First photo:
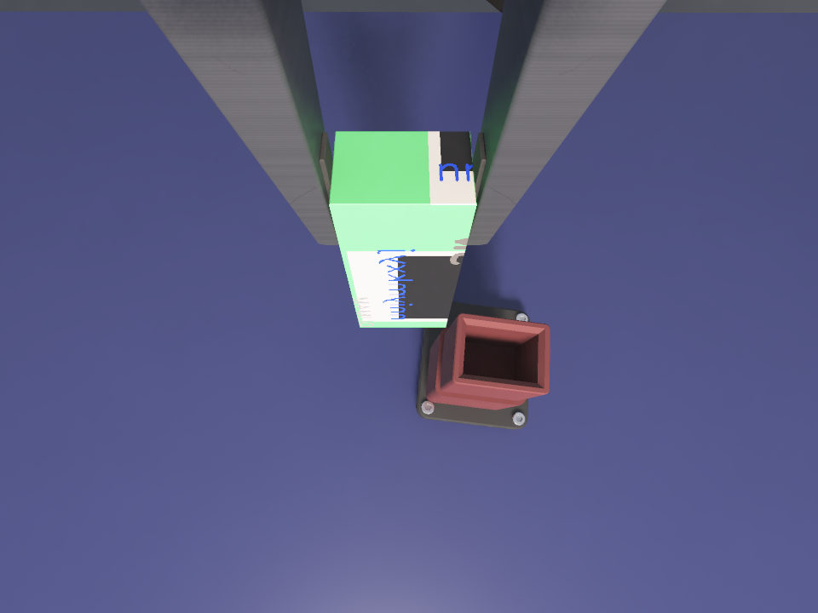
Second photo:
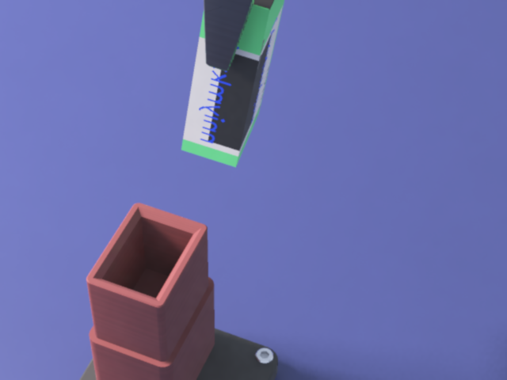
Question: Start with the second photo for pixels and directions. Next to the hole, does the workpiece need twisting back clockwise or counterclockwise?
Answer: clockwise
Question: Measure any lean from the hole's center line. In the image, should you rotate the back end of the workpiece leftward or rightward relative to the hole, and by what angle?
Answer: Leftward, 8°
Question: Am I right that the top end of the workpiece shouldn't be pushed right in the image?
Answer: Yes
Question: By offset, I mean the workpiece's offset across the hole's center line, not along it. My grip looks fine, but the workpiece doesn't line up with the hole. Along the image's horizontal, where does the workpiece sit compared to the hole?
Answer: To the right of it.
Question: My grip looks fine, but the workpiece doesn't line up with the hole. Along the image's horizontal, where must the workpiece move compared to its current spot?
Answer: To the left of it.
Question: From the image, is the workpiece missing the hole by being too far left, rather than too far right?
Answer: No
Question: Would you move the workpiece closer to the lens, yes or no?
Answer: Yes
